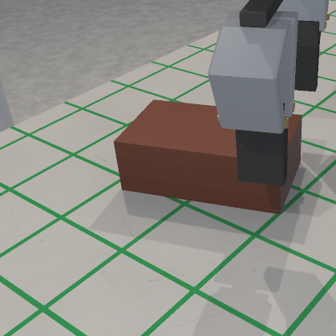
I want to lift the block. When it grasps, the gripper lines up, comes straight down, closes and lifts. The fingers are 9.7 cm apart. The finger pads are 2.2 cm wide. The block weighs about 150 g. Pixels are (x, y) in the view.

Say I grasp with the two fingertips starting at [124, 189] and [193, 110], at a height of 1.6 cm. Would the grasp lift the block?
Yes
